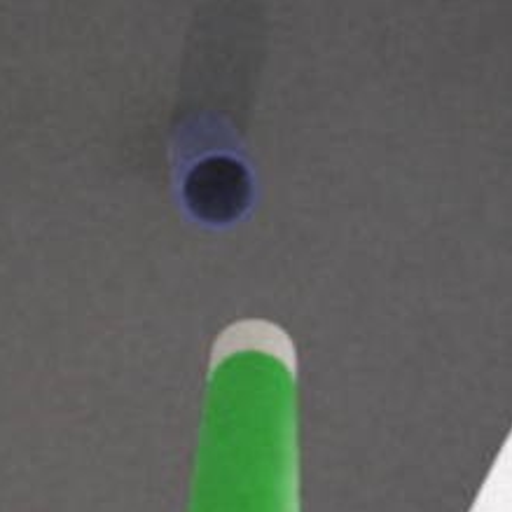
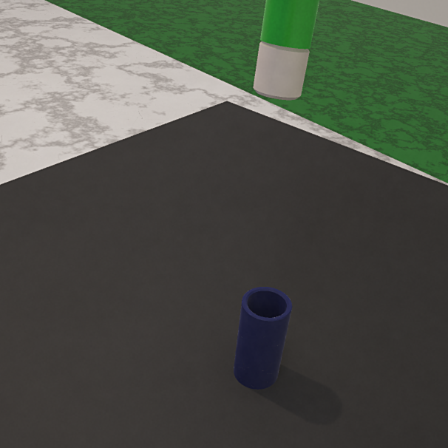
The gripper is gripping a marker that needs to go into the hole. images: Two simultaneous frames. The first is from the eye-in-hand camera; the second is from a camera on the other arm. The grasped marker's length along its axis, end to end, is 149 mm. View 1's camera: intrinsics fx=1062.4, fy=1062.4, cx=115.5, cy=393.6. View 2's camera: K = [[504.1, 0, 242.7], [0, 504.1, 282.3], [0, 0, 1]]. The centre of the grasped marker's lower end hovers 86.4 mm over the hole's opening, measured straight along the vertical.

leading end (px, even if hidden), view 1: (253, 355)
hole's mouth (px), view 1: (218, 189)
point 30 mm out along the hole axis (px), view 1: (229, 224)
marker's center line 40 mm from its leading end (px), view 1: (246, 460)
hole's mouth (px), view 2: (267, 302)
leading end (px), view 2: (276, 94)
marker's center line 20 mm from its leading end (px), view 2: (288, 25)
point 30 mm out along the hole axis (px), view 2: (276, 245)
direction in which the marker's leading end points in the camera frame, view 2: [-0.14, 0.84, 0.53]
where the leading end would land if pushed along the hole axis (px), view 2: (249, 295)
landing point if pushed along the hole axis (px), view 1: (214, 221)
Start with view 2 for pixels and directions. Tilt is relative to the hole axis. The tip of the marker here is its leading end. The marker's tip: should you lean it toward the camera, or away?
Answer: away
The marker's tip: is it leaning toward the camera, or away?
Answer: toward
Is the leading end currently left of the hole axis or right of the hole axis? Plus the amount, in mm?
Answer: left, 8 mm
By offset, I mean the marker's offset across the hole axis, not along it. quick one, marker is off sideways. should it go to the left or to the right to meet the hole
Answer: to the right
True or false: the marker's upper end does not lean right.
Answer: false
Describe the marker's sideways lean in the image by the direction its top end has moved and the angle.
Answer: Right, 2°
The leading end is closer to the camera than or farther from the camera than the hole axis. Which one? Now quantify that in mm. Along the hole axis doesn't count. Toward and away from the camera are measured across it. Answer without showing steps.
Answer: farther, 3 mm
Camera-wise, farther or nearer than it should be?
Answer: Farther
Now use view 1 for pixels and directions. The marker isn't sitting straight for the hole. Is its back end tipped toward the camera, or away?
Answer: Toward
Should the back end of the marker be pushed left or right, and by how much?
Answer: Right, 8°
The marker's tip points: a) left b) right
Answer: b
